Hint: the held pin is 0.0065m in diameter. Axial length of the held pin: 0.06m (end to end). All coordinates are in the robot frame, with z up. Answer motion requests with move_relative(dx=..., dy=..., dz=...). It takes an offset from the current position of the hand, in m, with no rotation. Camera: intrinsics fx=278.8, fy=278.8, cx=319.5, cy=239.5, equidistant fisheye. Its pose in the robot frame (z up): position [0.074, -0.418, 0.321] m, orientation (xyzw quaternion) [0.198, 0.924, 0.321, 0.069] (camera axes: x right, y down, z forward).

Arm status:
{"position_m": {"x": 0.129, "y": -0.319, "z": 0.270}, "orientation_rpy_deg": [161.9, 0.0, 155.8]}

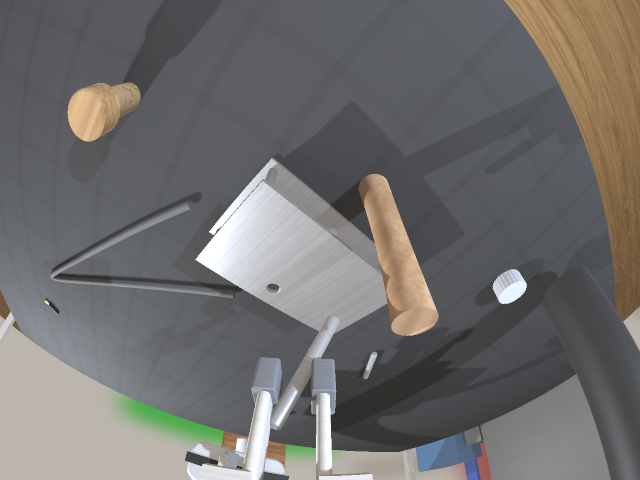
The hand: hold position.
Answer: move_relative(dx=0.000, dy=0.000, dz=0.000)
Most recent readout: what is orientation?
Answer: [161.9, 0.0, 155.8]
